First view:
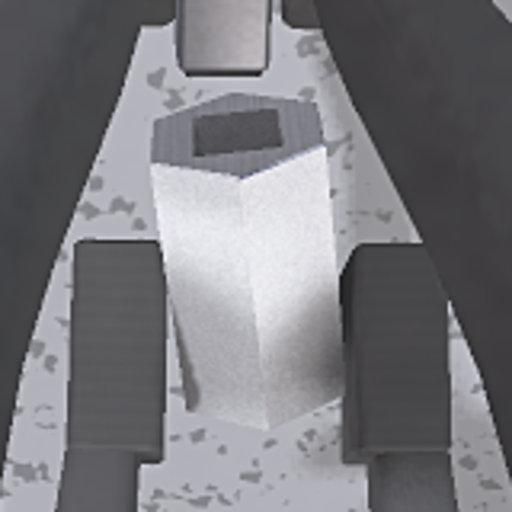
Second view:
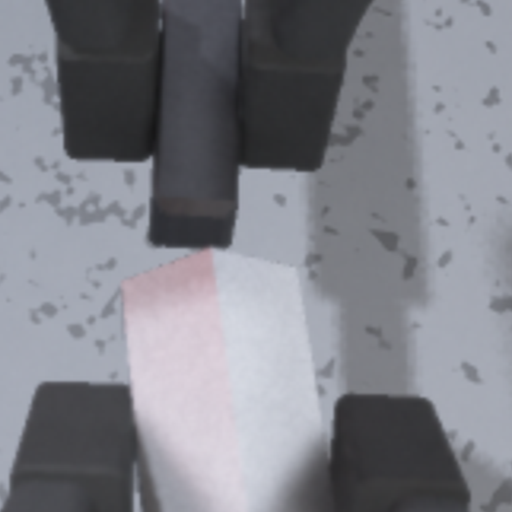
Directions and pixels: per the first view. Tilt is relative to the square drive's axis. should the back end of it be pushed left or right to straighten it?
left
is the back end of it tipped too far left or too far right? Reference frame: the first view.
right
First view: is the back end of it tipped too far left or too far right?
right
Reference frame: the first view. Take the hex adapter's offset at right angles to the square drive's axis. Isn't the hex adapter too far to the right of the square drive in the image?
Yes
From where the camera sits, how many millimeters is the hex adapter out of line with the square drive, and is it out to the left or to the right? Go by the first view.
1.9 mm, to the right
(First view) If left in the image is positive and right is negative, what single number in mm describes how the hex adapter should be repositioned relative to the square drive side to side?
+1.9 mm
